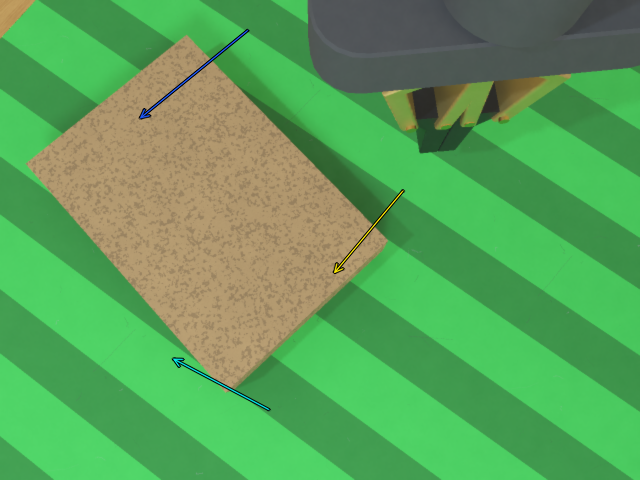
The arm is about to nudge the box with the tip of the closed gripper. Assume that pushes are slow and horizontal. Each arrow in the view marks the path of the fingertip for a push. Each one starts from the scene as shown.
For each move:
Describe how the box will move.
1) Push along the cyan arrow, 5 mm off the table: It slides, and turns clockwise by about 20° (seen from above).
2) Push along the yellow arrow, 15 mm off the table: It slides, and turns clockwise by about 20° (seen from above).
